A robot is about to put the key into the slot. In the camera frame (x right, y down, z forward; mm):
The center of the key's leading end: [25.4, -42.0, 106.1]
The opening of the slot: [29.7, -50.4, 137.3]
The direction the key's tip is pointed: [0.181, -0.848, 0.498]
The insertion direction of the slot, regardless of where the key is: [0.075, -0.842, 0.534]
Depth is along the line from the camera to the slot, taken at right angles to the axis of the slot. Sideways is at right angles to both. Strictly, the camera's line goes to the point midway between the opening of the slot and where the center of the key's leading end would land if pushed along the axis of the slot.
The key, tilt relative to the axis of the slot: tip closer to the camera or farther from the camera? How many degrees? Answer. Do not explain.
Closer, 0.3 degrees
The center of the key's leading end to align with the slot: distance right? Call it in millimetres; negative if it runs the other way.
-3.0
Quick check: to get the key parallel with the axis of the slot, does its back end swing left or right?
Right
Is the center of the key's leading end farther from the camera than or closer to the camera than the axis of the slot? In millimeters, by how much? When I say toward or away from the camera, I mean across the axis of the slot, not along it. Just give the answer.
Closer, 21.7 mm
